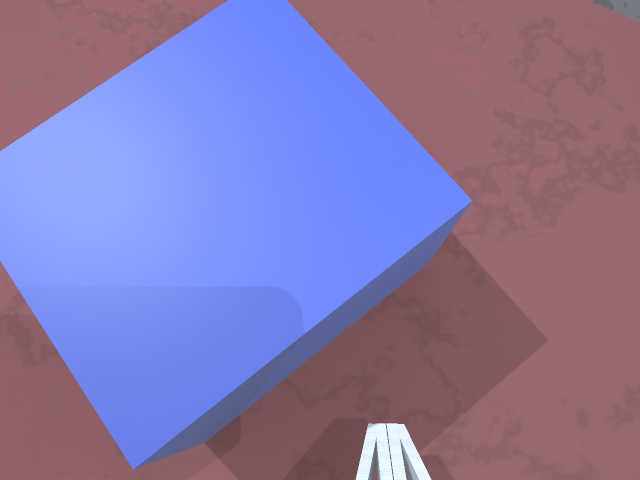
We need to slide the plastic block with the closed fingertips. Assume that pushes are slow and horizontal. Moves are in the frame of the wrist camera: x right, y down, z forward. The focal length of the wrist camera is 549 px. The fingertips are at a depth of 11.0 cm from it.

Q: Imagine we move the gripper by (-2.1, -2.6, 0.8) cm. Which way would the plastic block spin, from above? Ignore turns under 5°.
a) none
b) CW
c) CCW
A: a

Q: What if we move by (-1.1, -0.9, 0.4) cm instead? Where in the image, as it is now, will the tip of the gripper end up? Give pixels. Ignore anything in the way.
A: (332, 383)
